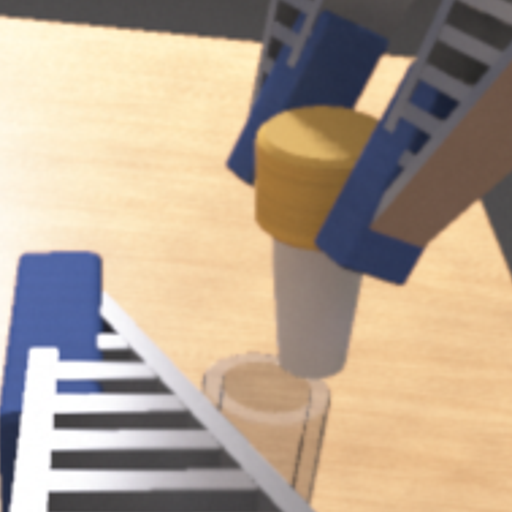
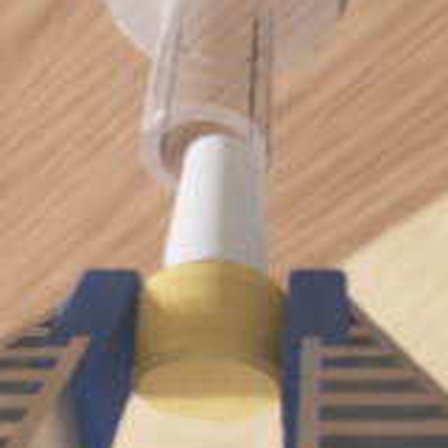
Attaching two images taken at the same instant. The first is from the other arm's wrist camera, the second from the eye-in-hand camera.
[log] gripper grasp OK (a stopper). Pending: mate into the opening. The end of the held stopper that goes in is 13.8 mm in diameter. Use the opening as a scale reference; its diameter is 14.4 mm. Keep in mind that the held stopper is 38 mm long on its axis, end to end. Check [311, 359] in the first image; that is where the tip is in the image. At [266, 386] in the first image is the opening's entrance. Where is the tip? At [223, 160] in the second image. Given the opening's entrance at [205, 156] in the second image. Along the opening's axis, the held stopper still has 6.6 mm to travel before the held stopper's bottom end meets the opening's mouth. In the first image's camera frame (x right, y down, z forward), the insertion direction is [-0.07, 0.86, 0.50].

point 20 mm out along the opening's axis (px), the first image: [284, 276]
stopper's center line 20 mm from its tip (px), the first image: [319, 247]
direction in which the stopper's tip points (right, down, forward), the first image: [0.03, 0.84, 0.54]
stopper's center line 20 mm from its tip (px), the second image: [216, 271]
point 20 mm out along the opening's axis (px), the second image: [195, 250]
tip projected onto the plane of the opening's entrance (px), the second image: [225, 131]
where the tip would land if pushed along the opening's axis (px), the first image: [305, 394]

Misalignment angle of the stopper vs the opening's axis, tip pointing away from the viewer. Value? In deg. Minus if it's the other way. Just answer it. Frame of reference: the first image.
3.6

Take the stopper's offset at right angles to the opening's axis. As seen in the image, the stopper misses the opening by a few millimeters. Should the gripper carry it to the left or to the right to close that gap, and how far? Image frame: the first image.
To the left, 6.2 mm

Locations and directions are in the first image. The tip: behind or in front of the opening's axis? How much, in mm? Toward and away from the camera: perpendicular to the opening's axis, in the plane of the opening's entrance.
0.2 mm in front

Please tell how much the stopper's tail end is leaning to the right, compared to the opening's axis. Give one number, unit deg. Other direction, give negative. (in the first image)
-5.3

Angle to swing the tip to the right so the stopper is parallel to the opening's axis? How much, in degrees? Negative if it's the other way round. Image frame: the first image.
-5.3

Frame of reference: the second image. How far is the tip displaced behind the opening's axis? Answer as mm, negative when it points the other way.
-5.5

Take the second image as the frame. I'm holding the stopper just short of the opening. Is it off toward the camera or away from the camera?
It's off toward the camera.
